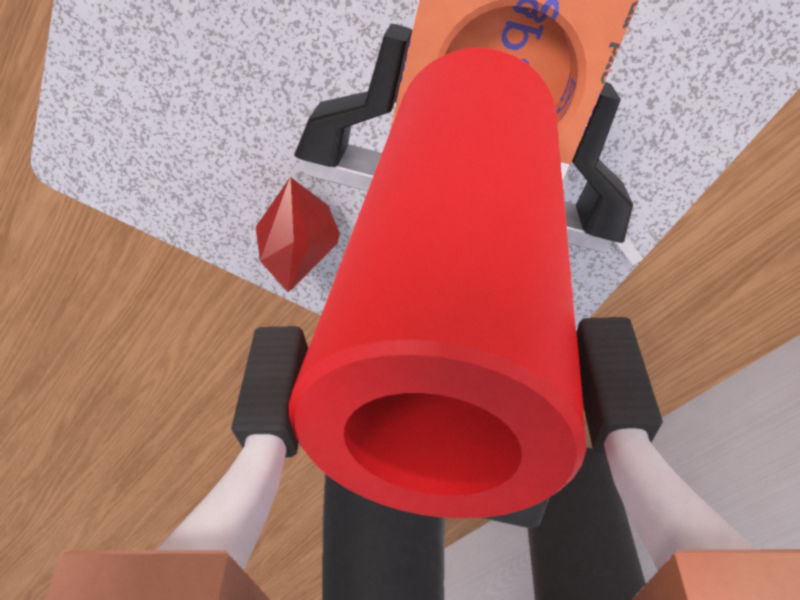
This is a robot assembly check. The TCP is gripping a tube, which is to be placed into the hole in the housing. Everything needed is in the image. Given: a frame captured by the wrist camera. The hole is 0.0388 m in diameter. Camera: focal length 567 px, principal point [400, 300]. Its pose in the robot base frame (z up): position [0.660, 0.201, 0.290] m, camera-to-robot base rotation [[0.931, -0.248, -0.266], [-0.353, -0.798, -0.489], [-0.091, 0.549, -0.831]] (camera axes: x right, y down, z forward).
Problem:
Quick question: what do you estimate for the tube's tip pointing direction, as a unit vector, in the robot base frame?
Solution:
[0.12, 0.13, -0.98]
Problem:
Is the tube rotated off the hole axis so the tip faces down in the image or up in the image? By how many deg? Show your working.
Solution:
Tip at [475, 129]
50 mm back along its center line: [457, 257]
If it were straight, that would be at [478, 217]
The difference has a component of 43.2 px down in the image
At about 5.2 px/mm, that's 43.2 / 5.2 = 8.3 mm
Its back end leans asin(8.3 / 50) = 10° that way, so its tip points up in the image
Answer: 10 degrees up
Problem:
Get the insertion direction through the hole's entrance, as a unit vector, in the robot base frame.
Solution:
[0.01, -0.01, -1.00]
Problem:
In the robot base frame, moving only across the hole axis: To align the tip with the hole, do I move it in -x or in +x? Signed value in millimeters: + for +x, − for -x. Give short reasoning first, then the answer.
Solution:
Move right ≈ 9.1 mm, along [0.94, -0.35, 0.01]
Move down in the image ≈ -3.8 mm, along [-0.35, -0.94, 0.00]
x: 9.1 × 0.94 + -3.8 × -0.35 = 9.9 mm
Answer: 9.9
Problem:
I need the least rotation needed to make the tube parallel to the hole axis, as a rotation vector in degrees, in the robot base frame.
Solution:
[-8, 7, 0]
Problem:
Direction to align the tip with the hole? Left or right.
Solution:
right
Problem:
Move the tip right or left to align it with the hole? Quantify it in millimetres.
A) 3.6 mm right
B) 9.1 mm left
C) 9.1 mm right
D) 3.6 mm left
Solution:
C
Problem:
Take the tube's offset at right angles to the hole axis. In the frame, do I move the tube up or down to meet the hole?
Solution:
up
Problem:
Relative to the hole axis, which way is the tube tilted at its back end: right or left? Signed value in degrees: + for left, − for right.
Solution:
3
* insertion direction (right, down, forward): [0.10, -0.55, 0.83]
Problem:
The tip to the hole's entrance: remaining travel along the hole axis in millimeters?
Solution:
Unclear from nearly end-on: roughly 19 to 38 mm. A look from the side would settle it.
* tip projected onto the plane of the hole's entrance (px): [474, 97]
